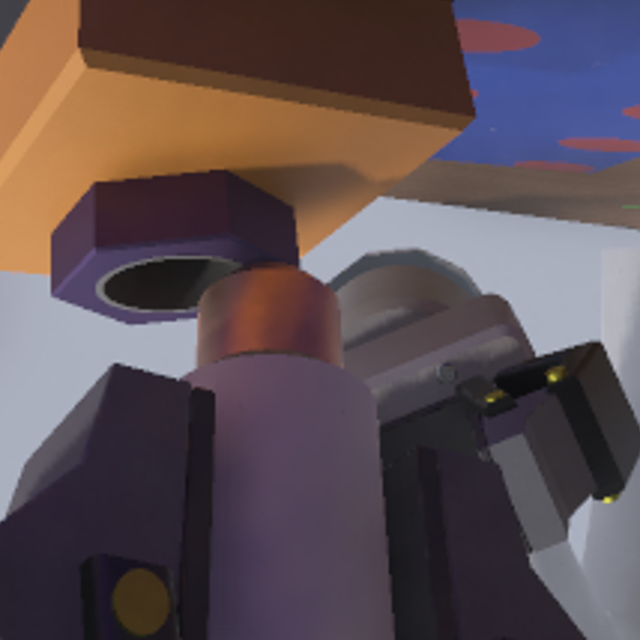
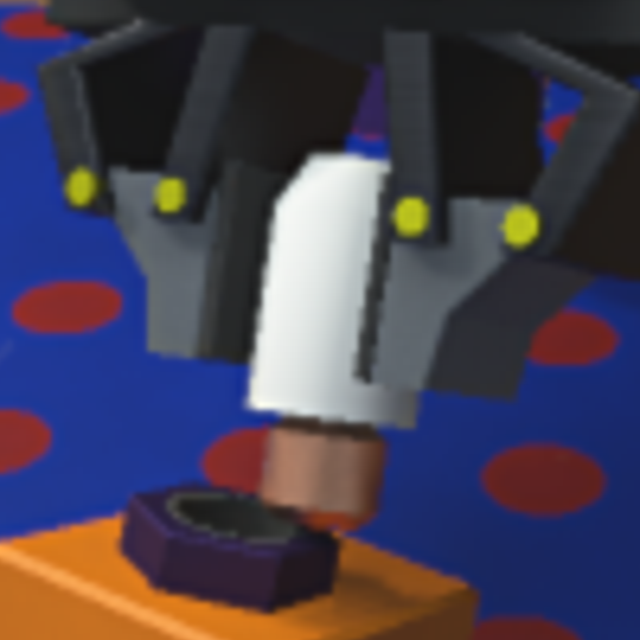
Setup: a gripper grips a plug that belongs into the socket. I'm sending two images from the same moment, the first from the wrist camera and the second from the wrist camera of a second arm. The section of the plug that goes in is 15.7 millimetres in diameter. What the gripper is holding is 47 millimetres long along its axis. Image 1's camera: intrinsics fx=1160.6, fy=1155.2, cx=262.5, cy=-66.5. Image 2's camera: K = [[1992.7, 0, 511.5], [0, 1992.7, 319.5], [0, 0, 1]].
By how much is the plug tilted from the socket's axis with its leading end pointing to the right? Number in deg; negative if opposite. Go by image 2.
3.6

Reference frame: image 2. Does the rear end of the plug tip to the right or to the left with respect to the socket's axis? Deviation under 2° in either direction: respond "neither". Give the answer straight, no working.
left

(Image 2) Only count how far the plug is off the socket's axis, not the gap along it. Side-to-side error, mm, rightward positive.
10.4 mm

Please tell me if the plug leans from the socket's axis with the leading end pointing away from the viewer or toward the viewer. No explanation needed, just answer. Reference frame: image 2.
toward
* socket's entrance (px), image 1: [175, 285]
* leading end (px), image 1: [269, 290]
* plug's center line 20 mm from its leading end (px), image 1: [269, 467]
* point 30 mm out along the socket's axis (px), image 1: [188, 585]
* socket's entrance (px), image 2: [236, 516]
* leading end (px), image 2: [316, 523]
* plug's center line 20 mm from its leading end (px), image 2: [337, 371]
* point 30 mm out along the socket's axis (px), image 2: [281, 294]
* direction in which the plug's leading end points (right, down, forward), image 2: [-0.14, 0.99, -0.04]
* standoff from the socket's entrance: 1.4 mm
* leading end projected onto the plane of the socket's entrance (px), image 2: [314, 534]
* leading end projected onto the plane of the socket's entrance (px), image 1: [267, 277]

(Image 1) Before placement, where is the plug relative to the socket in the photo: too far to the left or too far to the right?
It's too far to the right.

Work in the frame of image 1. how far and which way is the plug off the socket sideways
10.4 mm right
